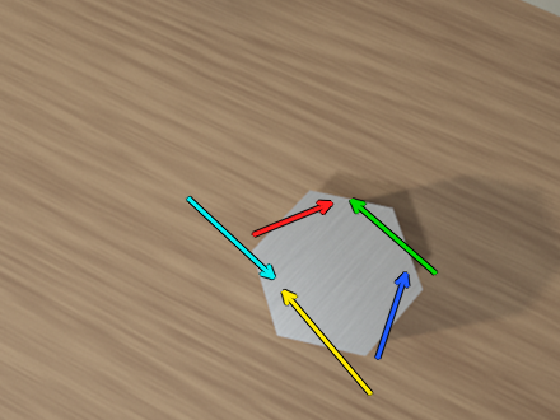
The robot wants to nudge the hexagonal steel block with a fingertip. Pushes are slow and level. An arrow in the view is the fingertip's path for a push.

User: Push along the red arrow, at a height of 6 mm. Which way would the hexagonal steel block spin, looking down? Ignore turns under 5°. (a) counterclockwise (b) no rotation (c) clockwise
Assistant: c

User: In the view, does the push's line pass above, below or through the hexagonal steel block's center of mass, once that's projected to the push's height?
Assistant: Above it

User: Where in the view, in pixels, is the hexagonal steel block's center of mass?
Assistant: (330, 275)
